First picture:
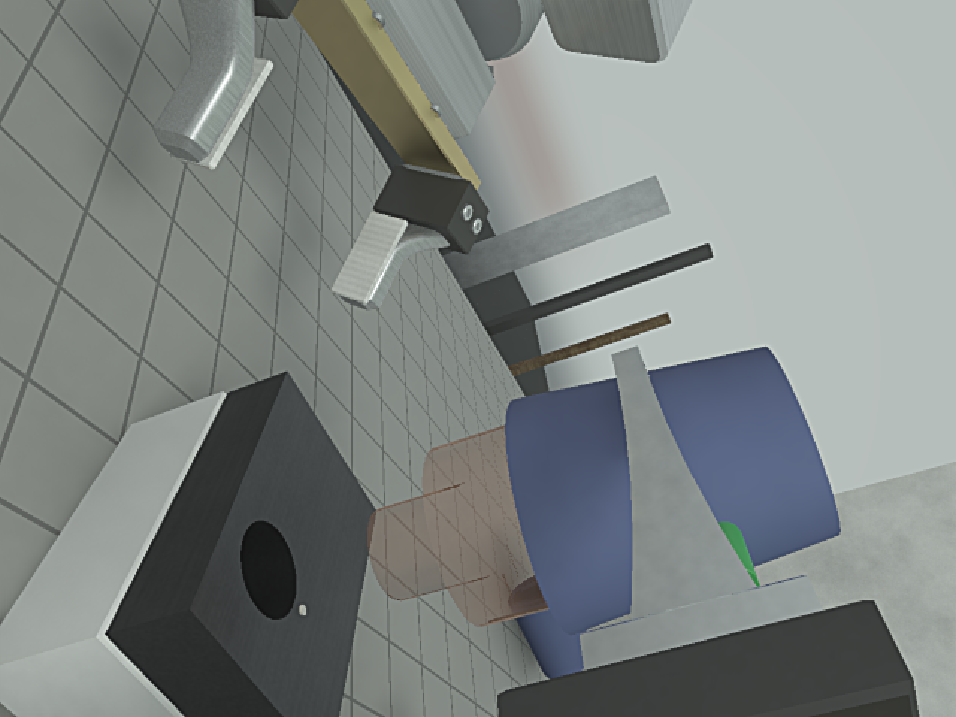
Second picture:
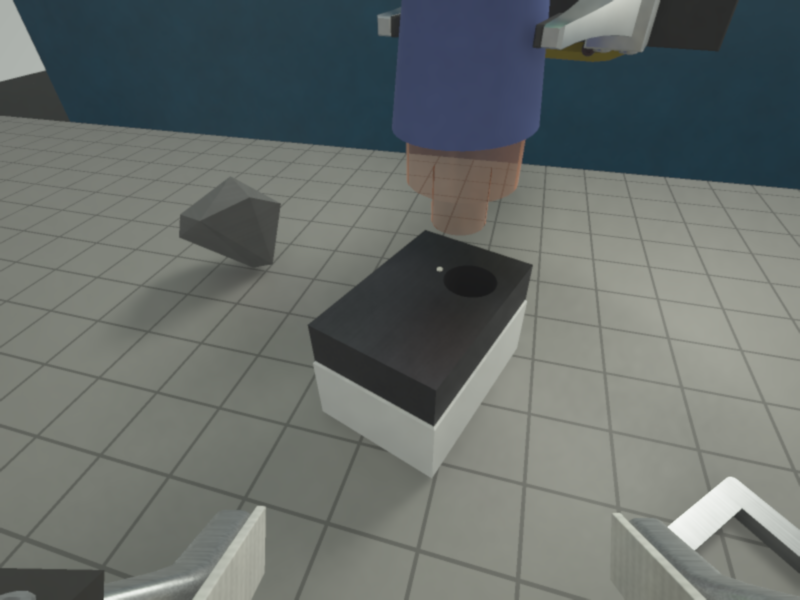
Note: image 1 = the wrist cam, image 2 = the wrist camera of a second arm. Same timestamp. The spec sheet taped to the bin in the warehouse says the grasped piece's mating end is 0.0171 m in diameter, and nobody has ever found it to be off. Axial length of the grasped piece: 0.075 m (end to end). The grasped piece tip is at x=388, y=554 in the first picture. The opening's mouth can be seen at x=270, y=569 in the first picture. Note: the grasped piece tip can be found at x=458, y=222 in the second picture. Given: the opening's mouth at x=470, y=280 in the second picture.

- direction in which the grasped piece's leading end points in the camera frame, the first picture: [-0.92, 0.31, 0.22]
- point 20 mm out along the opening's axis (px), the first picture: x=366, y=540
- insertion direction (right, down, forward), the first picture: [-0.92, 0.32, 0.22]
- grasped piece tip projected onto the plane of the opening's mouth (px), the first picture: x=286, y=584
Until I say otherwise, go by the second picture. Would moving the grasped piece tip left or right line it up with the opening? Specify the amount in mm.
5.6 mm right
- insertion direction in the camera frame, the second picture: [0.01, 0.78, 0.63]
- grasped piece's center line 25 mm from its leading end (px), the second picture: x=464, y=143
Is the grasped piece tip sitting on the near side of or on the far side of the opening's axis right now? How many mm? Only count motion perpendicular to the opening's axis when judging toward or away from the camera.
1.4 mm to the far side
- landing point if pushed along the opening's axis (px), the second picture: x=453, y=277
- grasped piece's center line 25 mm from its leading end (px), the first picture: x=515, y=518
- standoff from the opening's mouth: 21.4 mm
